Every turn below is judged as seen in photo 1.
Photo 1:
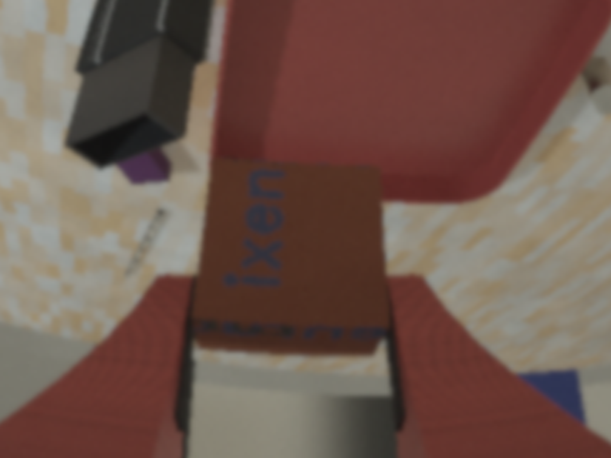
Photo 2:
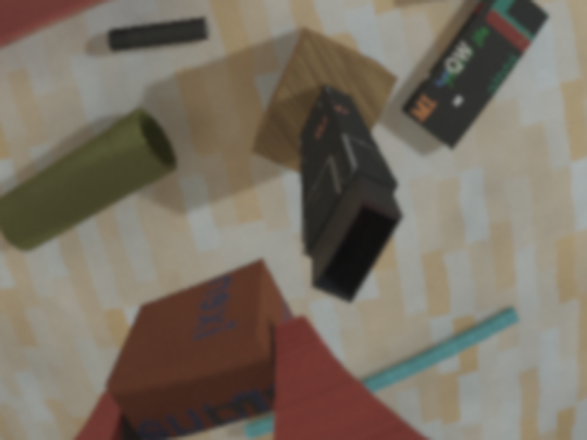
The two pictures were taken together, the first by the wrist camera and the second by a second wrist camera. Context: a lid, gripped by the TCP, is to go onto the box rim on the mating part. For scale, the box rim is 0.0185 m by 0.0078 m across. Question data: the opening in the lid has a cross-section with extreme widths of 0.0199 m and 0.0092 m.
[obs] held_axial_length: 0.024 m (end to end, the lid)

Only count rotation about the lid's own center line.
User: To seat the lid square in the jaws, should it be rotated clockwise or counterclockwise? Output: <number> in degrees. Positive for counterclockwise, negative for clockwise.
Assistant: 3.3
